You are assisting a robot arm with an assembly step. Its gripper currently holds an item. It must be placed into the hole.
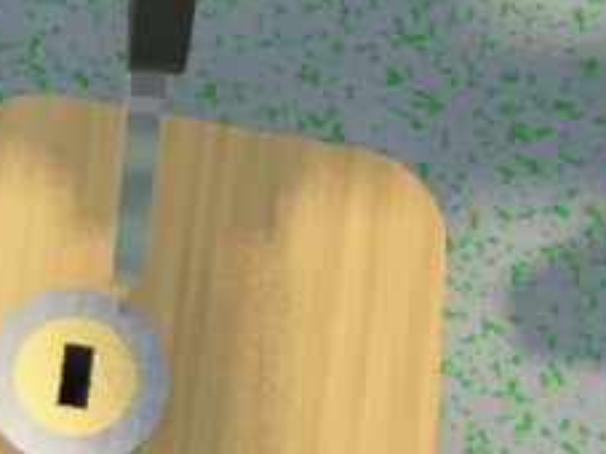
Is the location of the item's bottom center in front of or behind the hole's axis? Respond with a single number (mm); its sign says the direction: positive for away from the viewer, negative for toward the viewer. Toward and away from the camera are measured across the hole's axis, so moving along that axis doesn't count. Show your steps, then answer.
Bottom at (125, 277), hole at (75, 376)
Gap along the axis ≈ 9.7 mm
Pushed straight in, it lands at (113, 309)
Its miss has a component of 74.8 px away from the viewer
Scale that way ≈ 9.37 px/mm
Offset = 74.8 / 9.37 = 8.0 mm
Answer: 8.0
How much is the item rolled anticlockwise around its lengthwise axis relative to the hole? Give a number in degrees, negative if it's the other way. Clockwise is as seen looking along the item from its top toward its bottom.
4
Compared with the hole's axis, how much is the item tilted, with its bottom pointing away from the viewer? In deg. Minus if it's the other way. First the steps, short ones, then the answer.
If it were straight, the item would be seen about 21° from end-on
It's seen about 35° from end-on
Its top leans 35 - 21 = 14° away from the viewer, so its bottom points toward the viewer
Answer: -14
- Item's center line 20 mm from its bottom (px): (140, 134)
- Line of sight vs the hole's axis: 16°
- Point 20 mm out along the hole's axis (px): (95, 314)
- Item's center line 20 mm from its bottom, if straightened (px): (155, 192)
